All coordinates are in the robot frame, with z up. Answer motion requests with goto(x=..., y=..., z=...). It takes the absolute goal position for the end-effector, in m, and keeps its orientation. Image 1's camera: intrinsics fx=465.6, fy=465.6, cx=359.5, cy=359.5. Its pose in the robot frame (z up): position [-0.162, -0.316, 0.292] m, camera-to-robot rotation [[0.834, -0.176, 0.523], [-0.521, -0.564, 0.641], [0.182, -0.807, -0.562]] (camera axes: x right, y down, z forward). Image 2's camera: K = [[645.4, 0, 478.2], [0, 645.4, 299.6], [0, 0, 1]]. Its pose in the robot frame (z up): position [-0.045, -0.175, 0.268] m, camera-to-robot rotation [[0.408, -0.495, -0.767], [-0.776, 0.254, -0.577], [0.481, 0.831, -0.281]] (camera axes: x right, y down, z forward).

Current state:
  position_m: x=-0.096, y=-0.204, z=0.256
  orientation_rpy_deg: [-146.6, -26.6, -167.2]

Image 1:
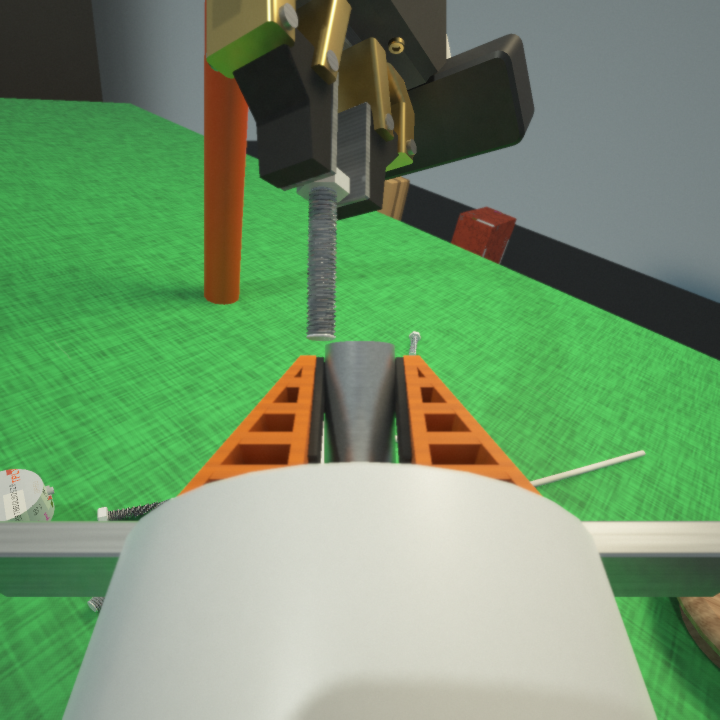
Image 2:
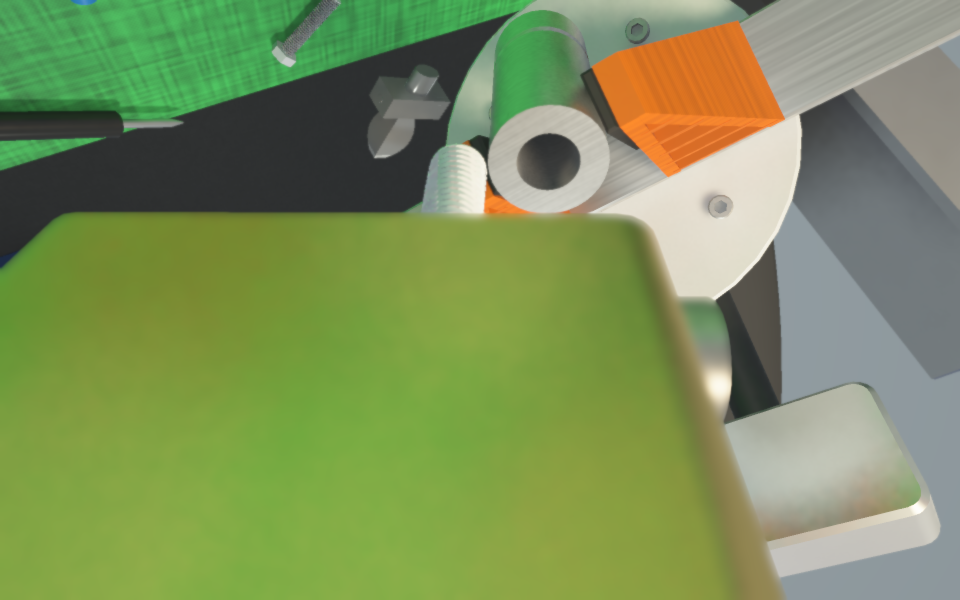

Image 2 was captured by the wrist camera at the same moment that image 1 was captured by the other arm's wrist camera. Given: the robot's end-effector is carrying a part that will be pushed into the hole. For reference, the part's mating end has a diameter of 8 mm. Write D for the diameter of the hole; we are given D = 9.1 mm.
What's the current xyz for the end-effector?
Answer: x=-0.096, y=-0.204, z=0.256
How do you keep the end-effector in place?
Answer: goto(x=-0.096, y=-0.204, z=0.256)
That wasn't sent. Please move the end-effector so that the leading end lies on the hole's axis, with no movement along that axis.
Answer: goto(x=-0.091, y=-0.214, z=0.263)
